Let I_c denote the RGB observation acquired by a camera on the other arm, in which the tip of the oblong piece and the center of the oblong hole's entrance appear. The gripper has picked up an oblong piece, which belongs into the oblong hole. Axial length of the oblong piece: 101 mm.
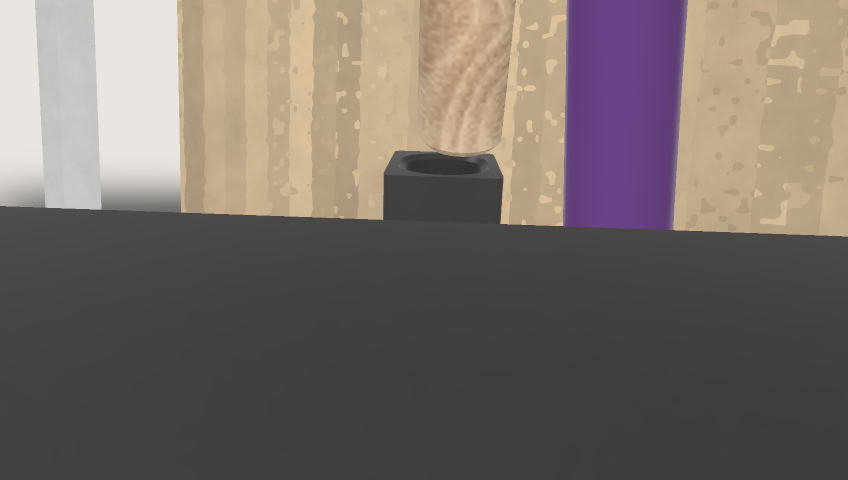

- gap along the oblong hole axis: 6.2 mm
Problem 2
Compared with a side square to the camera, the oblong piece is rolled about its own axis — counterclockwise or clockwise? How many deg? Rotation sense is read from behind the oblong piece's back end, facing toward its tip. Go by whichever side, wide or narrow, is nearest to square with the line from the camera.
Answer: 8° counterclockwise
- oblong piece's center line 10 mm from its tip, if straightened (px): (460, 67)
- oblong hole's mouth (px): (443, 163)
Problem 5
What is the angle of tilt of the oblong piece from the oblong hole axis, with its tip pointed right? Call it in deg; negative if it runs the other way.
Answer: -1
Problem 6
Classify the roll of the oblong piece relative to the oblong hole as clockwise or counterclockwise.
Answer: counterclockwise
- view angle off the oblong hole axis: 80°
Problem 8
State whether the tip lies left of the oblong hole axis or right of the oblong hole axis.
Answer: right
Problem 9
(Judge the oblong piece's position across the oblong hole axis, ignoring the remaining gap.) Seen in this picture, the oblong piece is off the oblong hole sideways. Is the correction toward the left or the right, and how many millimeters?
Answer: Toward the left, 2.1 mm
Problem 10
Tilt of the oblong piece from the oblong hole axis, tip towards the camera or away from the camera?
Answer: away
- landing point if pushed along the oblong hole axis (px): (456, 176)
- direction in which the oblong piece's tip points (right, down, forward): [-0.03, 0.84, 0.55]
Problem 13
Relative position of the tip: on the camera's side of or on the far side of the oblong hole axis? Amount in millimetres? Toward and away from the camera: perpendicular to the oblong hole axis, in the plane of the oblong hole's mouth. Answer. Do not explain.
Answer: 10.7 mm to the camera's side
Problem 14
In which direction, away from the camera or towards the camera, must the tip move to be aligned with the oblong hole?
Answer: away
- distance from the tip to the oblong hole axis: 10.9 mm
